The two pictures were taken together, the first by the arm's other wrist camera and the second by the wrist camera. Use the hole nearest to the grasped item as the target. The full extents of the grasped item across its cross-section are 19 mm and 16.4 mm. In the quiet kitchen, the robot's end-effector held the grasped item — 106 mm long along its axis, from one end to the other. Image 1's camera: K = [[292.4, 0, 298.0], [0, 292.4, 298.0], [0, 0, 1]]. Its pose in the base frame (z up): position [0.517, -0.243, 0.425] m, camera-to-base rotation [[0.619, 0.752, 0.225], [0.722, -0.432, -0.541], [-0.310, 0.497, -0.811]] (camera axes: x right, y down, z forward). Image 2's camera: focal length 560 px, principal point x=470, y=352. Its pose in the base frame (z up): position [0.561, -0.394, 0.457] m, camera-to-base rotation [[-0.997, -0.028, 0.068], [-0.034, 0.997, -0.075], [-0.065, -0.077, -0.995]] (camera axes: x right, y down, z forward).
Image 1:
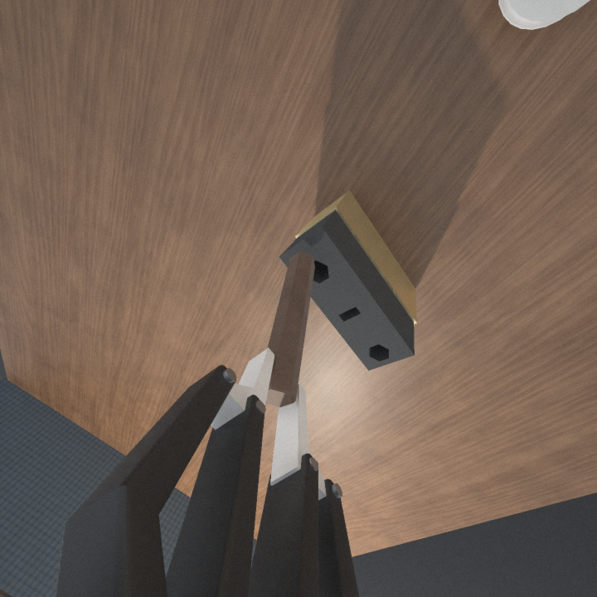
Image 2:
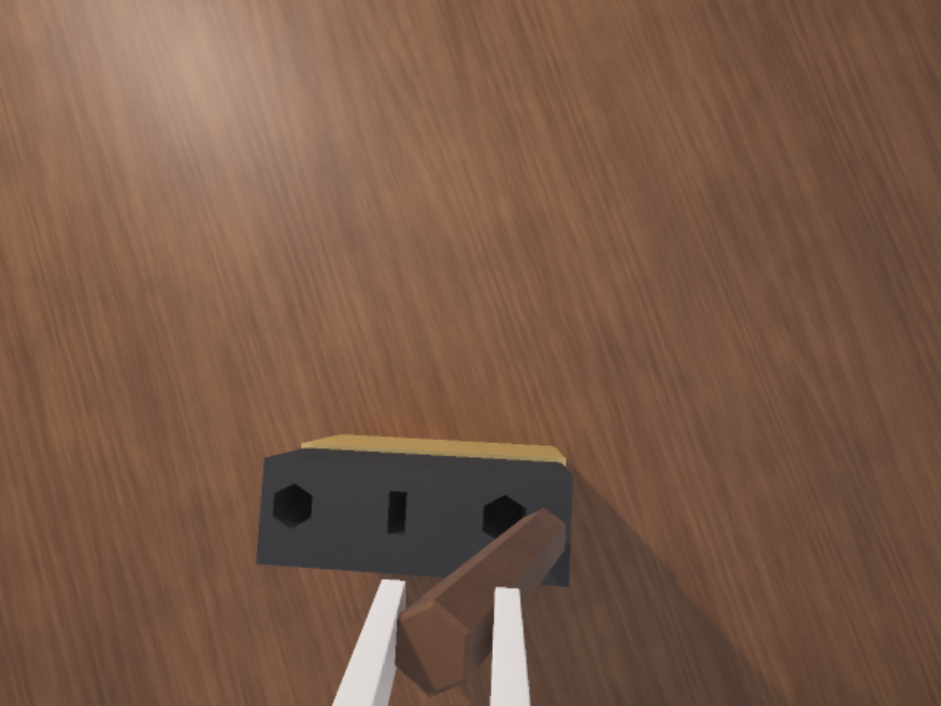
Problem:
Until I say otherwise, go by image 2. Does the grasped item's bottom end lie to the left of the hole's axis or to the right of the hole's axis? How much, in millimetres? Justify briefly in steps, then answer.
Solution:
Tip at x=543, y=533, hole at x=504, y=519
Gap along the axis ≈ 11.5 mm
Pushed straight in, it lands at x=541, y=526
Its miss has a component of 37.6 px right
Scale that way ≈ 2.52 px/mm
Offset = 37.6 / 2.52 = 14.9 mm
=> Right, 14.9 mm
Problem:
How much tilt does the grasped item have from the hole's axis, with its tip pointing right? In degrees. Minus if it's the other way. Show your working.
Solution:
Tip at x=543, y=533
50 mm back along its center line: x=507, y=570
If it were straight, that would be at x=555, y=575
The difference has a component of 47.7 px left
At about 3.46 px/mm, that's 47.7 / 3.46 = 13.8 mm
Its rear end leans asin(13.8 / 50) = 16° that way, so its tip points right
=> 16
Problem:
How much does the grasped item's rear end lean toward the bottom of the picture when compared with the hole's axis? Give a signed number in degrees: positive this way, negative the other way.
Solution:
-1
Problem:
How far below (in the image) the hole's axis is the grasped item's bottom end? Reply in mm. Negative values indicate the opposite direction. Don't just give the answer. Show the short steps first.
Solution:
Tip at x=543, y=533, hole at x=504, y=519
Gap along the axis ≈ 11.5 mm
Pushed straight in, it lands at x=541, y=526
Its miss has a component of 5.8 px toward the bottom of the picture
Scale that way ≈ 2.57 px/mm
Offset = 5.8 / 2.57 = 2.3 mm
=> 2.3
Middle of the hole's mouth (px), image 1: x=317, y=272
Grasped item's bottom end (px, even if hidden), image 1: x=302, y=261
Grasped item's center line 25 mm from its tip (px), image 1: x=298, y=284
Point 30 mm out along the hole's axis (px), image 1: x=306, y=290
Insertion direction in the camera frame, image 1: [0.31, -0.50, 0.81]
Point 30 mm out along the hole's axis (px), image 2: x=503, y=538
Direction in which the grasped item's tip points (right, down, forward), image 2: [0.34, 0.08, 0.94]
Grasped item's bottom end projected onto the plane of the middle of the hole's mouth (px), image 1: x=307, y=255
